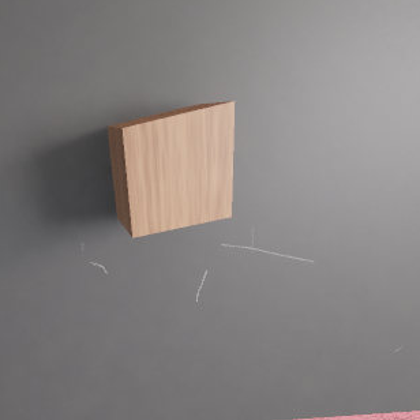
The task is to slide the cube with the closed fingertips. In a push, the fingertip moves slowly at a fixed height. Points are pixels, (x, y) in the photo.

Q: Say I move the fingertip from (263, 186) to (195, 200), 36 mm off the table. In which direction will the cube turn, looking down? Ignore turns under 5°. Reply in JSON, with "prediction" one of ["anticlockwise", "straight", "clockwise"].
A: {"prediction": "clockwise"}
